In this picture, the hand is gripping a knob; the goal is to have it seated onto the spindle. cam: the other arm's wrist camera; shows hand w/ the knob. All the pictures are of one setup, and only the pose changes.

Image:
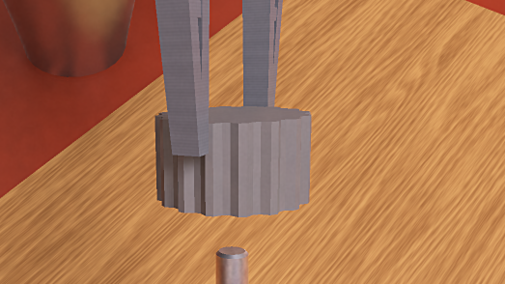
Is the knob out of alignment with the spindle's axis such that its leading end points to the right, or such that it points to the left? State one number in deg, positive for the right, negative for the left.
0
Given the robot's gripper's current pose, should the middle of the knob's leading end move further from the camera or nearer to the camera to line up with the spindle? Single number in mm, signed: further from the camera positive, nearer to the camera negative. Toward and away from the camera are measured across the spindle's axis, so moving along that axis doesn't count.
0.0
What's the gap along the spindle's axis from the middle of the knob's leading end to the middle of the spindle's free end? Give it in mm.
12.1 mm

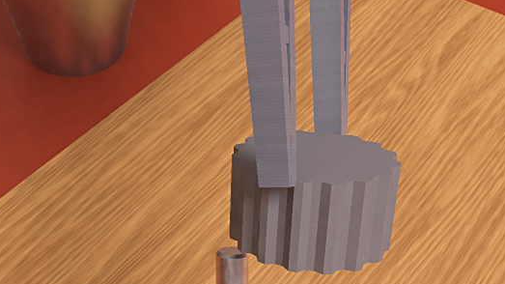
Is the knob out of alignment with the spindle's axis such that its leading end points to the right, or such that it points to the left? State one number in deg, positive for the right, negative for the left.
-2
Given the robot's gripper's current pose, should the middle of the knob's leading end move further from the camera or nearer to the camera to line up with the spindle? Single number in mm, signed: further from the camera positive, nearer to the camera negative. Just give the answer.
+2.7
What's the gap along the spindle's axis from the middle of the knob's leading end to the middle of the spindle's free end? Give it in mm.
4.7 mm

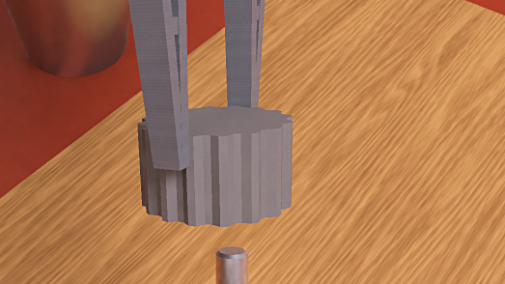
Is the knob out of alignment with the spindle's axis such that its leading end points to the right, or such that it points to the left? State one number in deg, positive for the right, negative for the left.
+1
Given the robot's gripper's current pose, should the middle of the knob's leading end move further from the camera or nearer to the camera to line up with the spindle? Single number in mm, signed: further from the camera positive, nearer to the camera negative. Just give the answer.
-1.3
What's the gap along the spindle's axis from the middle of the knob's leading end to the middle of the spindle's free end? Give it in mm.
10.9 mm
